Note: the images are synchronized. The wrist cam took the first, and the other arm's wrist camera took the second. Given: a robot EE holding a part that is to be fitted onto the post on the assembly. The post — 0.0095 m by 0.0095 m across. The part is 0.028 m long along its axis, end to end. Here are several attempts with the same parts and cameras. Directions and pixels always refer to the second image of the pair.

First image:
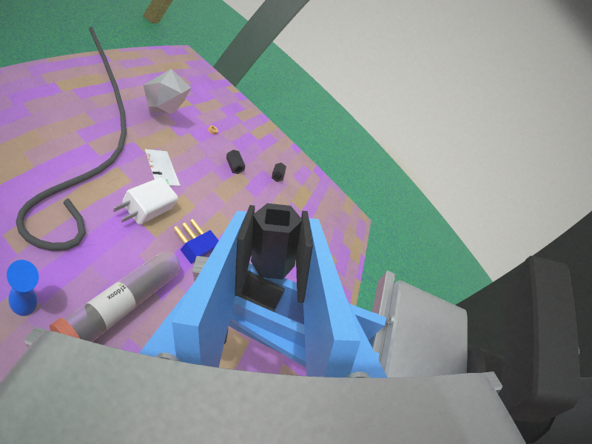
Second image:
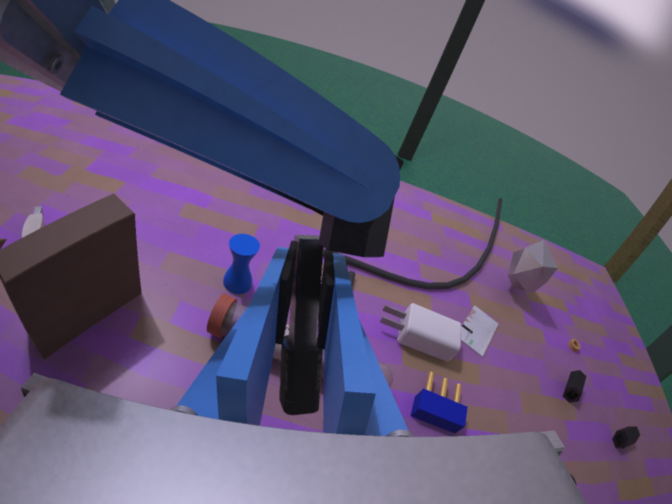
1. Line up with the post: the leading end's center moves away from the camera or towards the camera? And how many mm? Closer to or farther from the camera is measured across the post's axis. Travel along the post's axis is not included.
28 mm away
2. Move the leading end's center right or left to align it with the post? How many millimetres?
14 mm left
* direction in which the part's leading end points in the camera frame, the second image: [-0.17, 0.98, 0.14]
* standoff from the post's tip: 1 mm

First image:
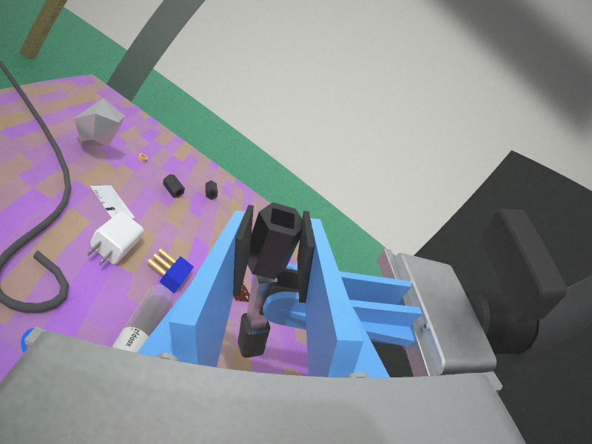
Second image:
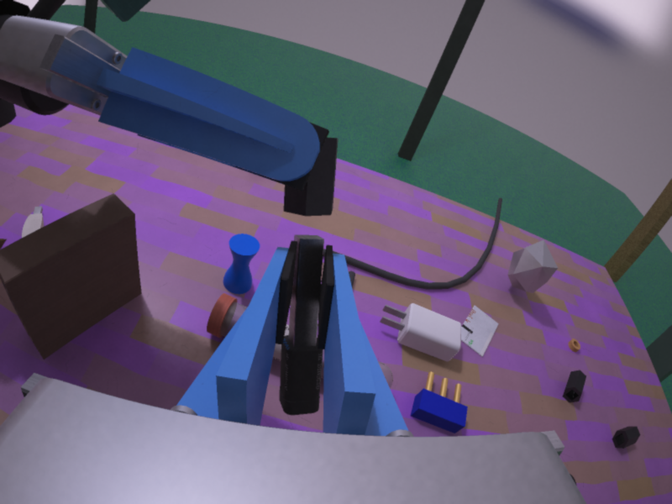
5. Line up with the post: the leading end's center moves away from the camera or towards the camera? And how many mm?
2 mm towards
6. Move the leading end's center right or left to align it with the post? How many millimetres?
1 mm right
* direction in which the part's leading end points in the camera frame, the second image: [-0.08, 0.95, 0.31]
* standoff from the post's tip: 10 mm

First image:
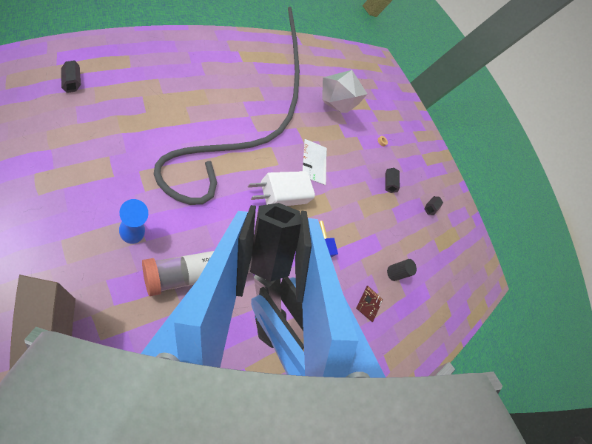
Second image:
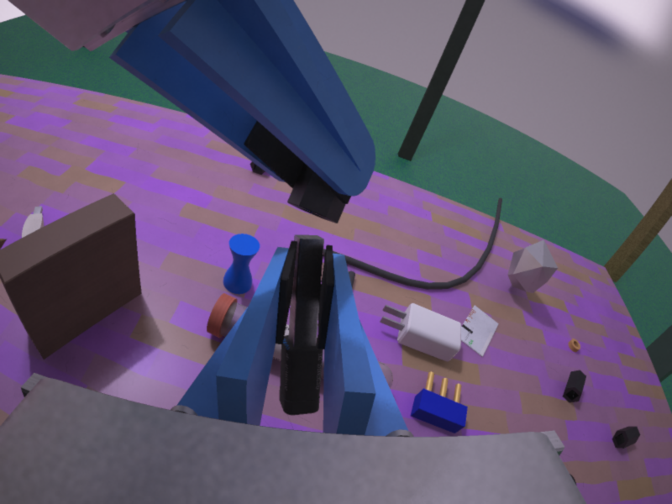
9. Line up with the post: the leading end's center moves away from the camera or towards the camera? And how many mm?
2 mm away
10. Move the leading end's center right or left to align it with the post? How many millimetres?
0 mm
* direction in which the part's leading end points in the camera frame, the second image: [-0.39, 0.92, 0.02]
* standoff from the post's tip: 9 mm

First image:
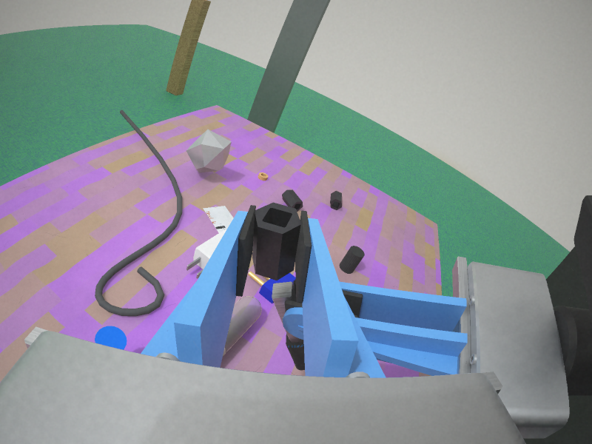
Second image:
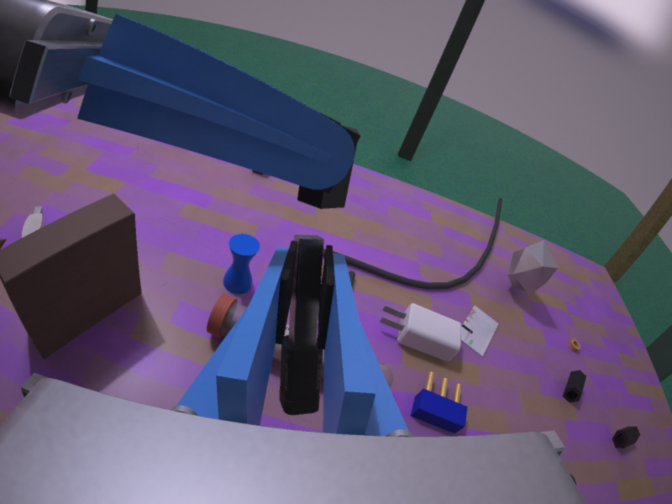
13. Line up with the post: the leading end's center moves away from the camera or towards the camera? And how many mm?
2 mm towards
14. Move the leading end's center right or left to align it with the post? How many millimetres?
3 mm left
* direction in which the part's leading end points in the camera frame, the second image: [-0.17, 0.87, 0.46]
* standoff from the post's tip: 14 mm

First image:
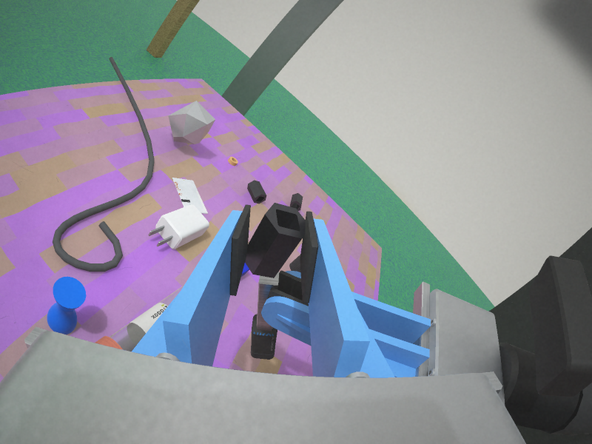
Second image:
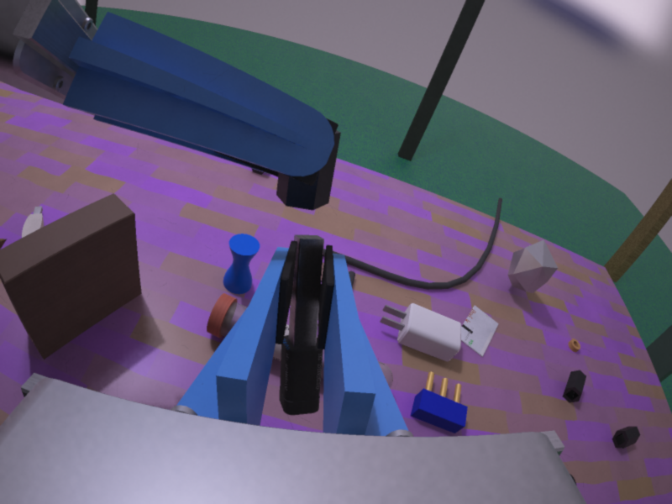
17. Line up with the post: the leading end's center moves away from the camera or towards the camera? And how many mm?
3 mm towards
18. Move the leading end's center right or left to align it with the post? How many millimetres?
4 mm right
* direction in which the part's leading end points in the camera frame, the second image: [-0.16, 0.85, 0.50]
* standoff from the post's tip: 14 mm

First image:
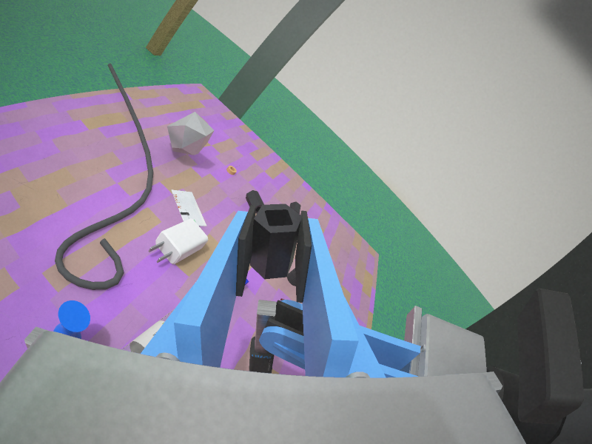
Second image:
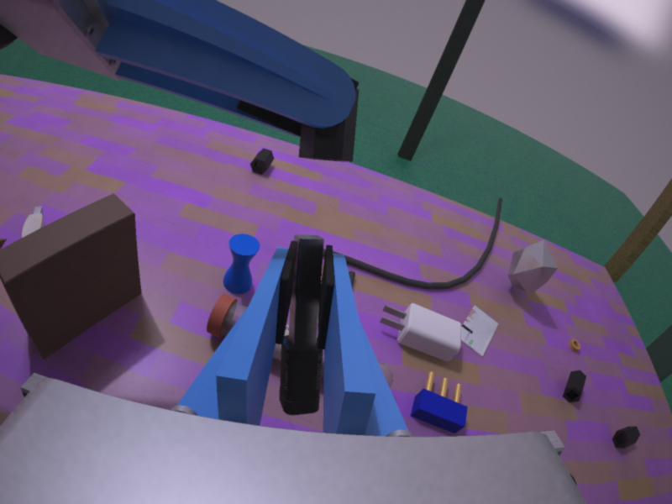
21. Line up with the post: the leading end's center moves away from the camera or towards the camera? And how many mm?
1 mm towards
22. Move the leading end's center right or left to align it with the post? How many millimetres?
4 mm left
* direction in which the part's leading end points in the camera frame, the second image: [-0.09, 0.97, 0.21]
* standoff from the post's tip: 29 mm
